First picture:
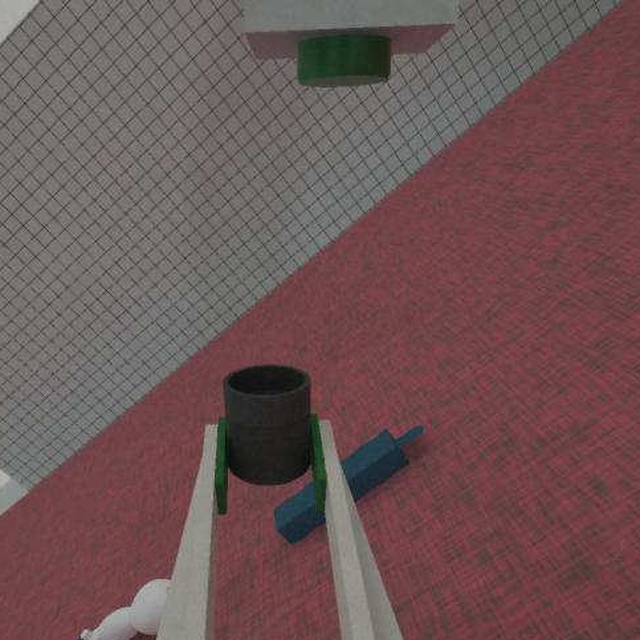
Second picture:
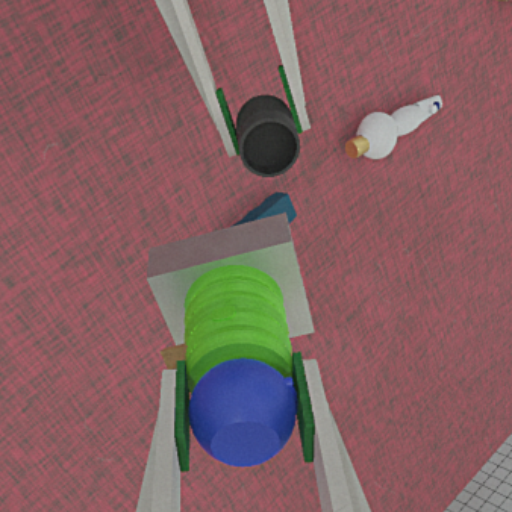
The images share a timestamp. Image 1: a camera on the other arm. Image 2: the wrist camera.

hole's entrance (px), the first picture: (266, 379)
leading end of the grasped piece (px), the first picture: (342, 81)
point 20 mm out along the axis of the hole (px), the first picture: (263, 298)
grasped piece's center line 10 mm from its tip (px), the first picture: (344, 23)
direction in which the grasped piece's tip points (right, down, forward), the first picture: [0.03, 0.93, 0.37]
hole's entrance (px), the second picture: (269, 148)
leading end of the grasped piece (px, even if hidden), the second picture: (230, 262)
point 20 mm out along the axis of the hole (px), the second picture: (275, 173)
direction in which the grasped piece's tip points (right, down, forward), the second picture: [-0.06, -0.67, 0.74]
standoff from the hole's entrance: 63 mm
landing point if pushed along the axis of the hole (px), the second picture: (222, 165)
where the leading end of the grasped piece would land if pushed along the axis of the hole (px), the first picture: (337, 376)
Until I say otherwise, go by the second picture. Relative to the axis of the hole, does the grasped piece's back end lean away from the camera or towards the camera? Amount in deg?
away, 2°
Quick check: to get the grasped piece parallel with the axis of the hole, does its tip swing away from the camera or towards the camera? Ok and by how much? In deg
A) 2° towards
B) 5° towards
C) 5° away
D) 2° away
D
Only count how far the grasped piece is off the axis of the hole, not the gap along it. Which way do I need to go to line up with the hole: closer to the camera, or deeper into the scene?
Closer to the camera.
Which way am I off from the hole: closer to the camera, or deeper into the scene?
Deeper into the scene.
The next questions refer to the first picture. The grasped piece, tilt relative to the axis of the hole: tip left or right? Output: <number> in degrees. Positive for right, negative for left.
0
